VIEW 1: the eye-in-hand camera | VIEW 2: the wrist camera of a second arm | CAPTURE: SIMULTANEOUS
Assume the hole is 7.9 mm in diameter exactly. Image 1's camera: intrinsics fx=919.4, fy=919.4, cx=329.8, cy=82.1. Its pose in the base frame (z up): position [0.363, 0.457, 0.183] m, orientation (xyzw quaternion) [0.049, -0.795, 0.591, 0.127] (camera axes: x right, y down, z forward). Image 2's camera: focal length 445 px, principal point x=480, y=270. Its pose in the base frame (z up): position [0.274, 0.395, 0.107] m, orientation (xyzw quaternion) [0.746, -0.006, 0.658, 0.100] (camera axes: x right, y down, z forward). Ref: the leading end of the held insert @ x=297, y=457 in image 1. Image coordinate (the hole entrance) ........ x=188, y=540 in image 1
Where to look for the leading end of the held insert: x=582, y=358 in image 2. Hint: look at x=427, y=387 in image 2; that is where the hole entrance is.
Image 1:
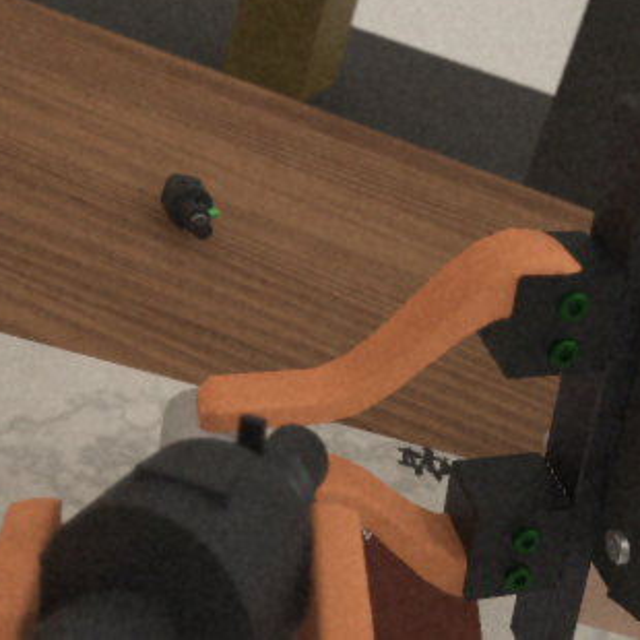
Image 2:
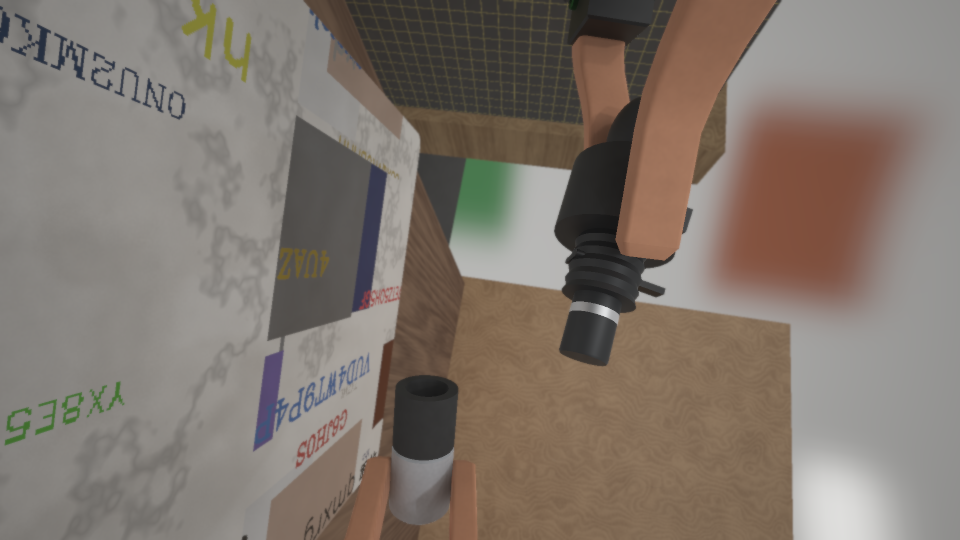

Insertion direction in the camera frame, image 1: [-0.06, -0.34, 0.94]
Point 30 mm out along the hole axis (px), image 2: x=438, y=223
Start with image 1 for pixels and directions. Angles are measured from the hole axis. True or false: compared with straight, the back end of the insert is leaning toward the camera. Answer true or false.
true
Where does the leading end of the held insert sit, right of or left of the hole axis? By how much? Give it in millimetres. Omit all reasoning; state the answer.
12.6 mm right
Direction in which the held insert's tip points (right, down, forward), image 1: [0.33, -0.02, 0.94]
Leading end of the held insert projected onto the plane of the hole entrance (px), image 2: x=574, y=427
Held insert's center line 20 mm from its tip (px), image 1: x=216, y=547
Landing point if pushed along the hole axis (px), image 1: x=295, y=388
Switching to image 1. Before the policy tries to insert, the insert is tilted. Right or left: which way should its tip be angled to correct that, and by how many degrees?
Left, 24 degrees
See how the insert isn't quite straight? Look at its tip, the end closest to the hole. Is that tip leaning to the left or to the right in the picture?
Right
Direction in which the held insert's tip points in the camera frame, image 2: [-0.31, 0.91, -0.29]
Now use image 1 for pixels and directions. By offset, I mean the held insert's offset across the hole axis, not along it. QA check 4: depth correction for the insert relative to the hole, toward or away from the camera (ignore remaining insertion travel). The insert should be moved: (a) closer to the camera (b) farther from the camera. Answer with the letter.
b
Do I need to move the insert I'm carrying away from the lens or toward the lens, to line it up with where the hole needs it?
I need to move it away from the lens.
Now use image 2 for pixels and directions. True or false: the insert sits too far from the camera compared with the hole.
False
